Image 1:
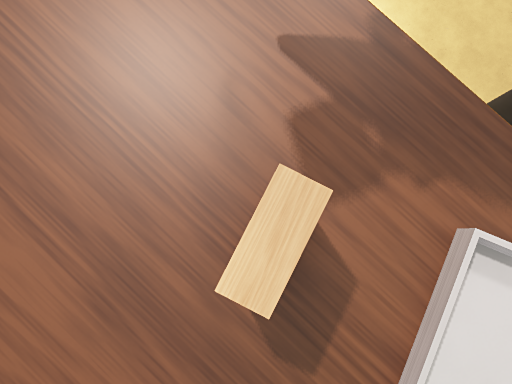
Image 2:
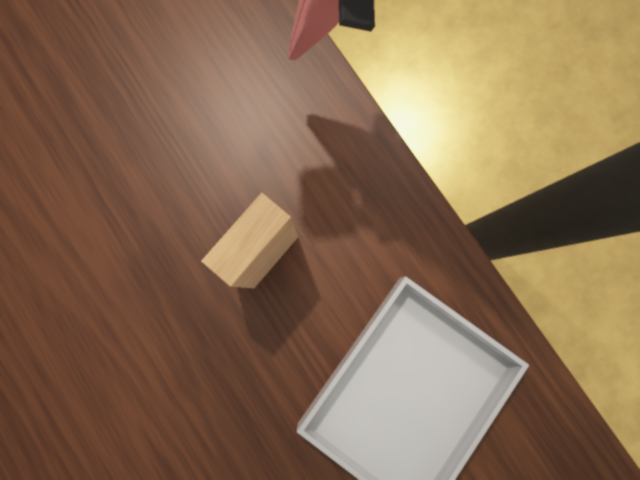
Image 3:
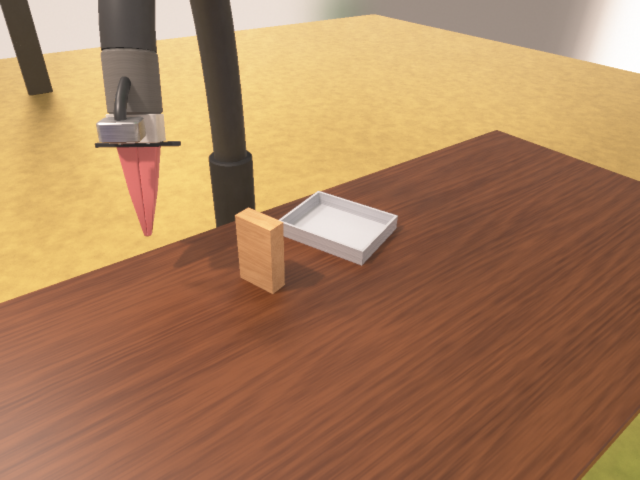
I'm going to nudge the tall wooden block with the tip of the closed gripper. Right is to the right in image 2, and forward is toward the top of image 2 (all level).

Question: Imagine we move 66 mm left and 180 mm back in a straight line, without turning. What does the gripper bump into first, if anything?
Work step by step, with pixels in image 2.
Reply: Path of the gripper's tip: (291, 55) to (203, 278)
Height above the table: 64 mm to 64 mm
After 121 mm, a finger hits the tall wooden block at (258, 197).
Answer: The tall wooden block
